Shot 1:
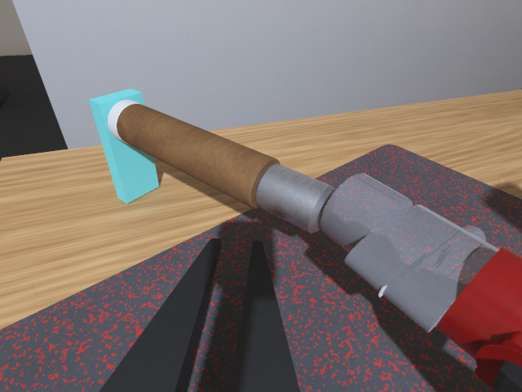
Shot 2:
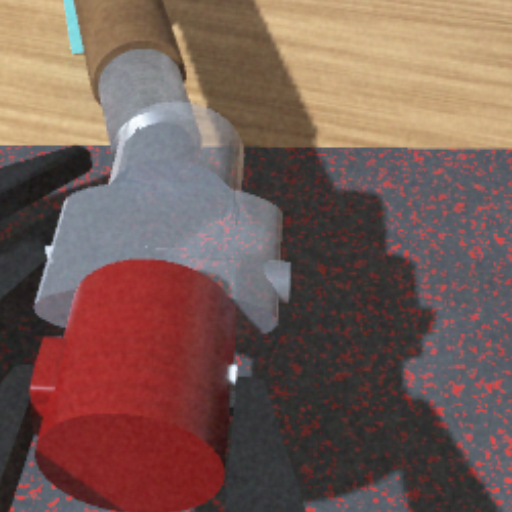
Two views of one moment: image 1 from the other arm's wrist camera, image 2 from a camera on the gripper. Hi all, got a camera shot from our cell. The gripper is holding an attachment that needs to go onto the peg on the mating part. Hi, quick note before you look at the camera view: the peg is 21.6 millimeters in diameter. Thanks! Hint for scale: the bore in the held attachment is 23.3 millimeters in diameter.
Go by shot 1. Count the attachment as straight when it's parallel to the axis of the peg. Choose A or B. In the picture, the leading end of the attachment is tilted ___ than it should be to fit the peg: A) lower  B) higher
B
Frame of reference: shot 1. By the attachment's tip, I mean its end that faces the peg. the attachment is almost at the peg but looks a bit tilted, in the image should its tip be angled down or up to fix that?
its tip should be angled down.
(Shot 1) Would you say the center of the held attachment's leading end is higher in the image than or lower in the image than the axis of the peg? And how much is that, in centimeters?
higher, 0.60 cm
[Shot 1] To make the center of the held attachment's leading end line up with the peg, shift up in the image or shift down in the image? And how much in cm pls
down, 0.60 cm
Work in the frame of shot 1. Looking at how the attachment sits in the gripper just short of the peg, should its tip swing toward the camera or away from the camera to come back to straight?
Its tip should swing 13° toward the camera.
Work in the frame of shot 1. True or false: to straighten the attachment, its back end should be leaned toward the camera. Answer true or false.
false
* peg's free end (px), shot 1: (325, 211)
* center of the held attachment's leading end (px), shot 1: (345, 204)
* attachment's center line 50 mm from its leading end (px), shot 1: (473, 291)
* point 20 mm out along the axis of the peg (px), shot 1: (373, 233)
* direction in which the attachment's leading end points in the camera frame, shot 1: [-0.59, -0.51, 0.62]
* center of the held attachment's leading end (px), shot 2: (181, 151)
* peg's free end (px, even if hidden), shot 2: (158, 153)
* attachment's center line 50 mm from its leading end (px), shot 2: (153, 320)
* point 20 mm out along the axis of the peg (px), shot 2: (174, 209)
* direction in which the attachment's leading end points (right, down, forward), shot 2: [0.09, -0.71, 0.70]
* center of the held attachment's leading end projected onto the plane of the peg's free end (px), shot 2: (177, 136)
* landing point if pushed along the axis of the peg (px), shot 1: (332, 198)
